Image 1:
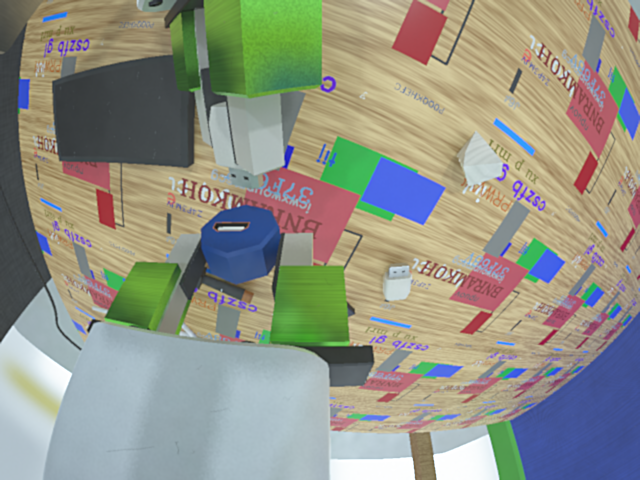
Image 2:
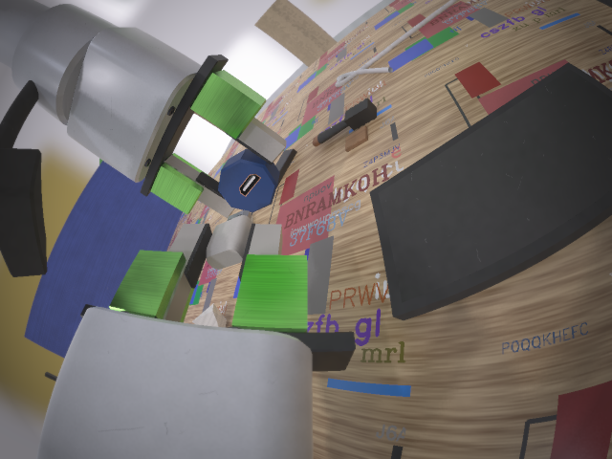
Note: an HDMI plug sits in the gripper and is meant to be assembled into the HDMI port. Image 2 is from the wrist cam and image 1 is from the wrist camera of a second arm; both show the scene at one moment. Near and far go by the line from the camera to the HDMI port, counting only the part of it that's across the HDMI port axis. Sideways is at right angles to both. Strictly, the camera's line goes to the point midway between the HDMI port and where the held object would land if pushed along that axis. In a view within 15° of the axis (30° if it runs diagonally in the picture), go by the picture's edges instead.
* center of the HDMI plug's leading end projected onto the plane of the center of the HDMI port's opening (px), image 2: [245, 197]
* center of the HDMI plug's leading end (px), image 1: [245, 184]
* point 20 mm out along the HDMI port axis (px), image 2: [240, 204]
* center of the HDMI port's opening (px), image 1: [230, 226]
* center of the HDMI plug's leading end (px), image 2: [238, 216]
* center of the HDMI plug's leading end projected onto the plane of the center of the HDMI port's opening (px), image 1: [252, 221]
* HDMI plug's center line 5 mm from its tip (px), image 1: [243, 172]
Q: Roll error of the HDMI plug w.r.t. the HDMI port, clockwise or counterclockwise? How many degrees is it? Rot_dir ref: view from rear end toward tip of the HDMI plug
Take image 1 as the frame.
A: 25° clockwise
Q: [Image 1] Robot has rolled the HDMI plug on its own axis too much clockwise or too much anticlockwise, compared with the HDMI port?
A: clockwise
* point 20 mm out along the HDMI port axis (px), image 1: [220, 183]
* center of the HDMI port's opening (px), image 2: [248, 184]
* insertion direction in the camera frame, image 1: [0.00, 0.76, 0.65]
